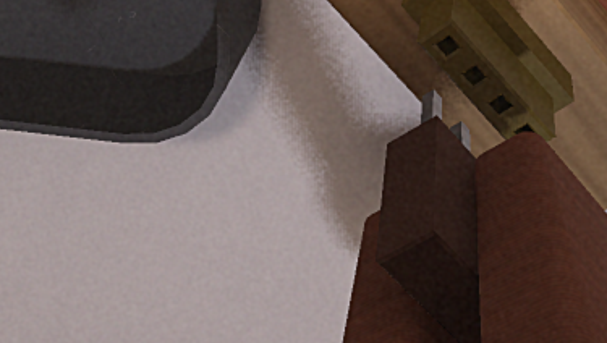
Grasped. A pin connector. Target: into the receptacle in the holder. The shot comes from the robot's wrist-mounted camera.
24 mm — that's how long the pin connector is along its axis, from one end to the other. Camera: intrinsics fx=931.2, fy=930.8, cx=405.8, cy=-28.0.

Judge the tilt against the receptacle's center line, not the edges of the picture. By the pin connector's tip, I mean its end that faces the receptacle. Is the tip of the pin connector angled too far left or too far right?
Too far left

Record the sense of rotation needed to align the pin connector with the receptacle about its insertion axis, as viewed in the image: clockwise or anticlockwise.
anticlockwise

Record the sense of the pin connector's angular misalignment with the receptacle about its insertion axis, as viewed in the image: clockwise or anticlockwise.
clockwise

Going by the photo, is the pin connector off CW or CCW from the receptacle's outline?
It's off 3° CW.

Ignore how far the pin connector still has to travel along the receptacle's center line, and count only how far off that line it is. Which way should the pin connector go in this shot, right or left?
It should go right.

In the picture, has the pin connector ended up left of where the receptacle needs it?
Yes

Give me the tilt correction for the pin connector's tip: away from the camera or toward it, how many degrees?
Away from the camera, 4°

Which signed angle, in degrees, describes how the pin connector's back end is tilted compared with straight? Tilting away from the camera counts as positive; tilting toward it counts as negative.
+4°
